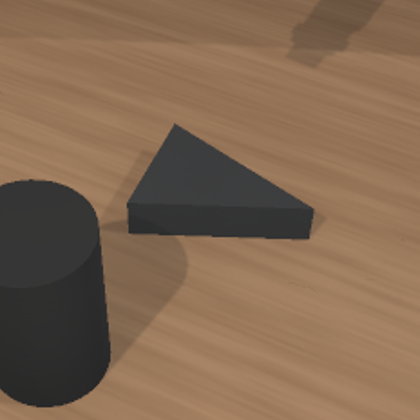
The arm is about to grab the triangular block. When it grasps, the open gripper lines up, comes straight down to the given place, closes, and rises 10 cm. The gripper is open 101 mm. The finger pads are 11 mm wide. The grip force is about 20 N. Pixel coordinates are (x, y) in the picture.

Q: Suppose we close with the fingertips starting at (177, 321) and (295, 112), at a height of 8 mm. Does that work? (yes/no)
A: yes
